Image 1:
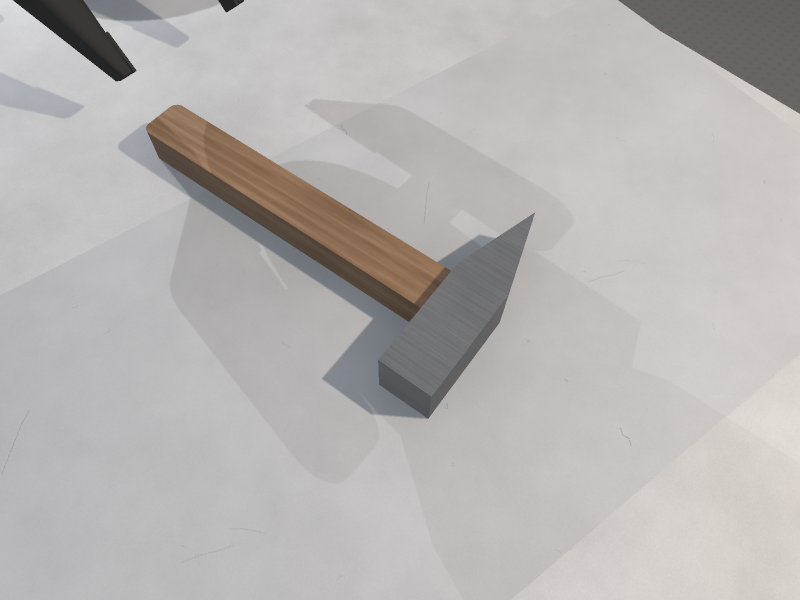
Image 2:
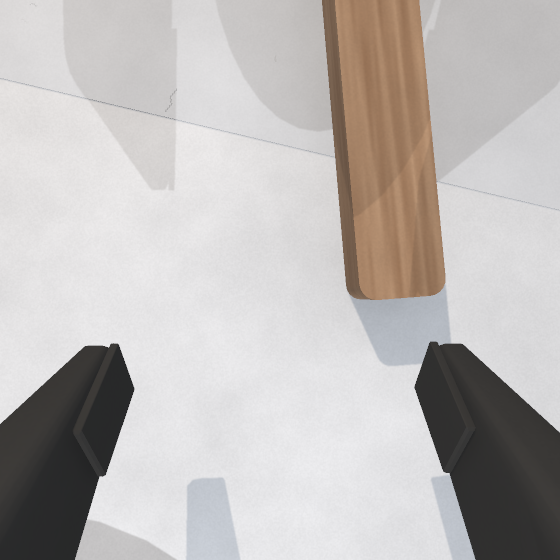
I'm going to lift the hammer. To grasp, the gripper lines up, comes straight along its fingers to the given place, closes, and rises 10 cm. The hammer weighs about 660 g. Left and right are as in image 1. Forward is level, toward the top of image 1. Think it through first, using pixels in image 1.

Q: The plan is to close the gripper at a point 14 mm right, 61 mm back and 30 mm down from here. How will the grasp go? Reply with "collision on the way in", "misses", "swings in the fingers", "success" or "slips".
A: Open fingertips: (154, 193) and (252, 120)
Their height above the table: 11 mm
Way in: clear.
The fingers overlap it by 21 mm from their tips.
Width at the pads: 27 mm
Once gripped, the pads press on it about 5° from head-on.
Weight: about 660 g
Center of mass: (440, 307)
That's more twist than the pads can resist.
Answer: swings in the fingers
